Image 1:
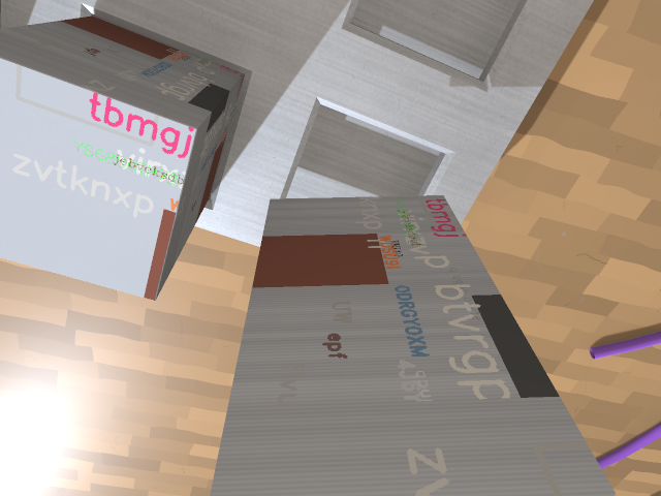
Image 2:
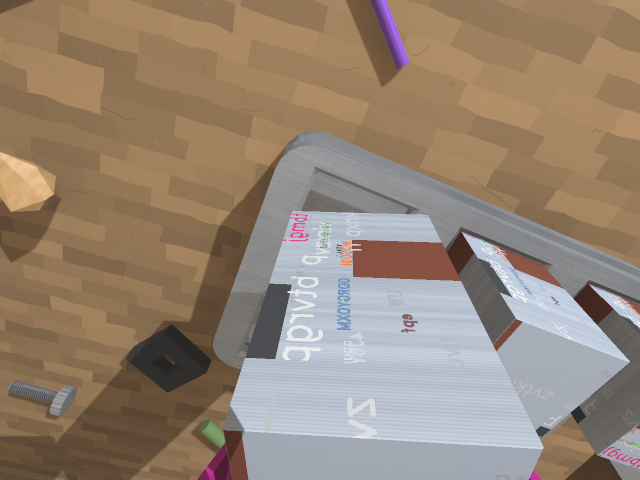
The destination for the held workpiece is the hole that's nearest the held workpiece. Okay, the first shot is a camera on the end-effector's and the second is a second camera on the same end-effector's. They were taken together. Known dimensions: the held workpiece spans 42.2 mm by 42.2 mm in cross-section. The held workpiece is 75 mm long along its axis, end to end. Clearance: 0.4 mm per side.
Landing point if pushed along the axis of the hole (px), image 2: (352,222)
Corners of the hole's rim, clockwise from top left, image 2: (317,172), (412,211), (367,288), (282,256)
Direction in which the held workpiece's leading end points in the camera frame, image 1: [-0.04, -0.52, 0.85]
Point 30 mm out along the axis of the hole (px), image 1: (366,235)
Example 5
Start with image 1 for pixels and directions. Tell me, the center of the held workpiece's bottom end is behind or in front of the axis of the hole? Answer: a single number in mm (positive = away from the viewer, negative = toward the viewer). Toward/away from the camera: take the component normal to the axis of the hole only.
6
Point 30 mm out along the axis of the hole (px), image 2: (345,273)
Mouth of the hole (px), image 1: (358,192)
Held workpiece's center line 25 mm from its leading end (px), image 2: (358,317)
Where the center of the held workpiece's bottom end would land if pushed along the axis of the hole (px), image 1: (348,209)
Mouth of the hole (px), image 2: (344,235)
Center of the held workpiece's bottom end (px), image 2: (356,269)
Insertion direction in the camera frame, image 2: [0.05, -0.48, 0.88]
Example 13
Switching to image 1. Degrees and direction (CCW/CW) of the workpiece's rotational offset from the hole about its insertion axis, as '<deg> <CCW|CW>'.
22 CCW
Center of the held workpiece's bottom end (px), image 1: (355,269)
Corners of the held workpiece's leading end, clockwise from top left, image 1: (270,198), (443,194), (426,327), (281,331)
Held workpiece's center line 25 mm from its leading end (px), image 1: (364,332)
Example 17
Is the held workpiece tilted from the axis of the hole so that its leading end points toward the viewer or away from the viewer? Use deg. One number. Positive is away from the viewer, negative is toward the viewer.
-1
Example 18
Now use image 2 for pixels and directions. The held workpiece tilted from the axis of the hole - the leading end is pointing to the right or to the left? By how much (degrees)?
1° right
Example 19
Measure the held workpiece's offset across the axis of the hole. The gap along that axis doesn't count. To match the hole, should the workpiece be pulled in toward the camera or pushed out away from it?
Pushed out
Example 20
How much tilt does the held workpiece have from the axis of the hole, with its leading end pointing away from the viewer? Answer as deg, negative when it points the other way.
1
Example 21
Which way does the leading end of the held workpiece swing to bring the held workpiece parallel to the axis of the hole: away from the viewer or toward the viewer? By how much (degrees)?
1° toward
